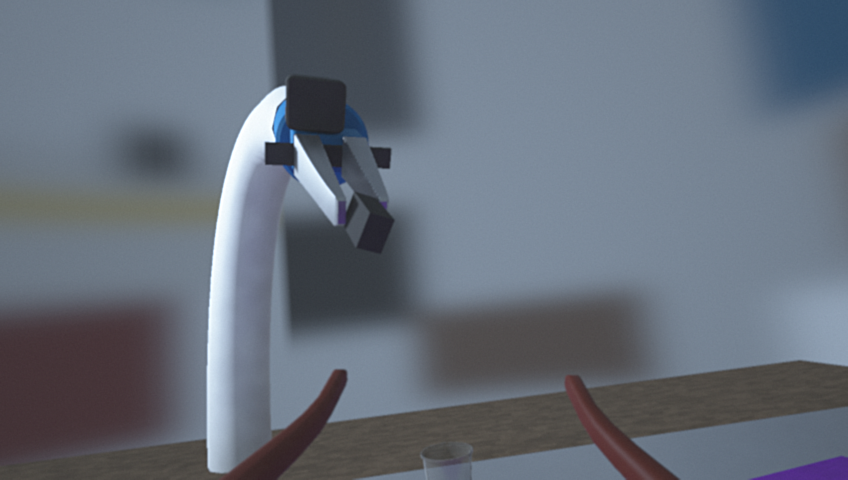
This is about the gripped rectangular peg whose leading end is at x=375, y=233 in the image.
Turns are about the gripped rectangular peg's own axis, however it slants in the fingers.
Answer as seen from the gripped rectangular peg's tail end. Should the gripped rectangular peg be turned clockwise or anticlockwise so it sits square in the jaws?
Clockwise
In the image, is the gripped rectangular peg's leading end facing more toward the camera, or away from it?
Toward
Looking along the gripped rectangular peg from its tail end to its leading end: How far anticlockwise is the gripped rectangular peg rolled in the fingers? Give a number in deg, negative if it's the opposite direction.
+17
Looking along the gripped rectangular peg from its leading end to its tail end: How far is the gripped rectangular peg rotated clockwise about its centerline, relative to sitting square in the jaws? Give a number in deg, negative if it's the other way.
+17
